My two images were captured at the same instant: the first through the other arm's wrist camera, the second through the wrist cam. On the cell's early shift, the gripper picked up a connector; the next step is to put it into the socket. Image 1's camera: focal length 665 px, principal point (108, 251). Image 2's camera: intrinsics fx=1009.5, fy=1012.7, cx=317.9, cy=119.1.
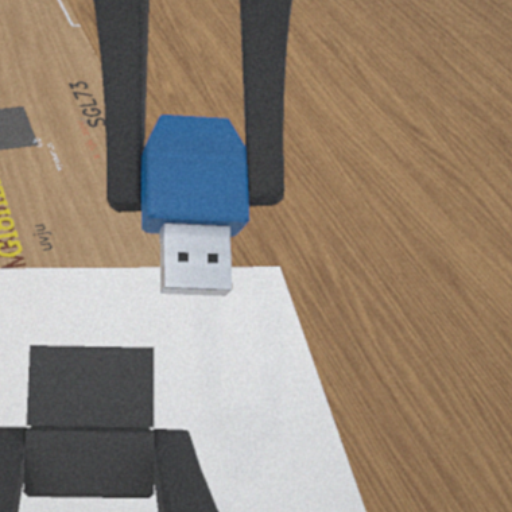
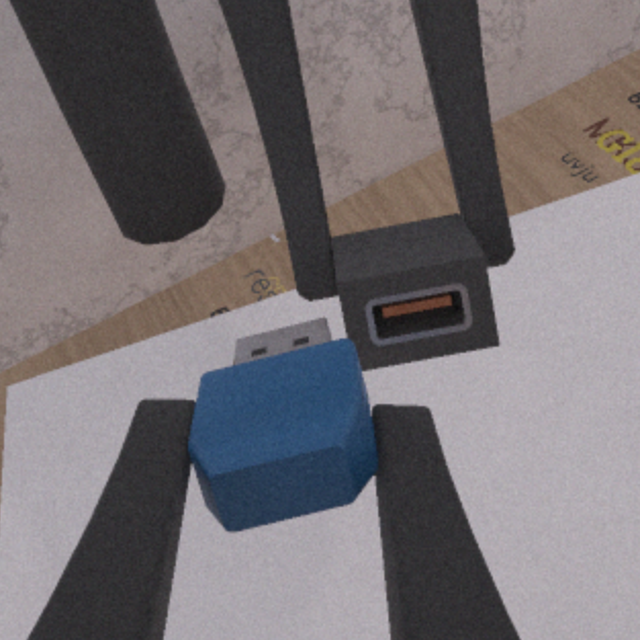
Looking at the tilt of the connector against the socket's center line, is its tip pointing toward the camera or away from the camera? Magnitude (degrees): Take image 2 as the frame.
Toward, 3.3°
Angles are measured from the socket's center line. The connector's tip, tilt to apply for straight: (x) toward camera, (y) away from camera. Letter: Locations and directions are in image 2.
y
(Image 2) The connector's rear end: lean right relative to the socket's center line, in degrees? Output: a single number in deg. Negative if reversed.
0.0
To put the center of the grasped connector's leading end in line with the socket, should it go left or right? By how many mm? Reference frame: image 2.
Right, 18.2 mm
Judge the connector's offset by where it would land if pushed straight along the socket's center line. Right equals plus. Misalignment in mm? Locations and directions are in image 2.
-18.2 mm
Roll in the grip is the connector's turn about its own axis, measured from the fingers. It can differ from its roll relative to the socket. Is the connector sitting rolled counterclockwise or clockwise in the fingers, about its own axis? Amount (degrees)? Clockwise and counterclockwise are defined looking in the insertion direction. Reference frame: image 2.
Counterclockwise, 16.3°
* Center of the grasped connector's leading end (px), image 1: (195, 292)
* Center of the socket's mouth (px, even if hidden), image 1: (91, 349)
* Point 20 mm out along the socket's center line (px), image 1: (94, 240)
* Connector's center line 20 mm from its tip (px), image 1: (193, 187)
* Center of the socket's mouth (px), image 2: (418, 314)
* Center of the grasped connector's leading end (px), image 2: (285, 343)
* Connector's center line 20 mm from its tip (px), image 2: (284, 422)
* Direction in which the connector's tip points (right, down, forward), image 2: [-0.03, -0.22, 0.98]
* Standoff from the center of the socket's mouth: 10.0 mm
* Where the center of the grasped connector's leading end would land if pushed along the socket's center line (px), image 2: (286, 315)
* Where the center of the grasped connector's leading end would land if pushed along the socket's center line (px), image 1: (196, 349)
